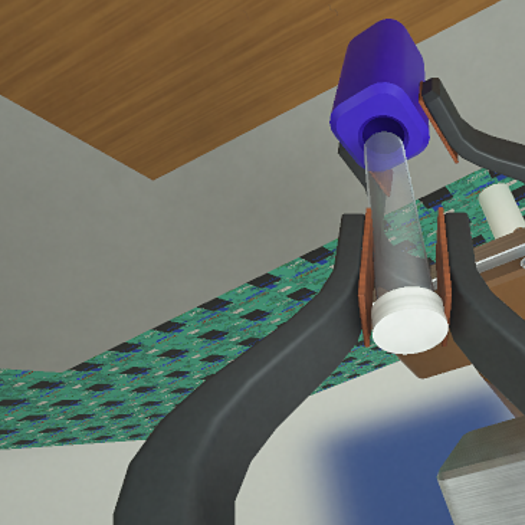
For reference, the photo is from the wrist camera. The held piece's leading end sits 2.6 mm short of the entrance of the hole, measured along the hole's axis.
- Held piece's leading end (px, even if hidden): (383, 148)
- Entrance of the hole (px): (383, 138)
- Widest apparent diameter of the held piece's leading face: 36 px
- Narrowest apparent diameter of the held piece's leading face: 31 px
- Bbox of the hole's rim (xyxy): [362, 119, 404, 156]
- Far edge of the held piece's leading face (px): (382, 163)
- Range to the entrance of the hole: 13.8 cm
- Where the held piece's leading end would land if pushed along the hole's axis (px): (384, 143)
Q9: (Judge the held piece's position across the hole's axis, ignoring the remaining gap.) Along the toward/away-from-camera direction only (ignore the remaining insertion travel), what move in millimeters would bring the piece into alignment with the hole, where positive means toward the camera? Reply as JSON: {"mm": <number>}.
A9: {"mm": 1.8}
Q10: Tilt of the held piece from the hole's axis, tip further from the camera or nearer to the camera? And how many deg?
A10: Further, 2 degrees
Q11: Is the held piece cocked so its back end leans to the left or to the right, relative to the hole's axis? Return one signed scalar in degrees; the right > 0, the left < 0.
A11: 6
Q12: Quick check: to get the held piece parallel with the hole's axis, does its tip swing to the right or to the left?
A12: Right
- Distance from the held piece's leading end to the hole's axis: 0.0018 m
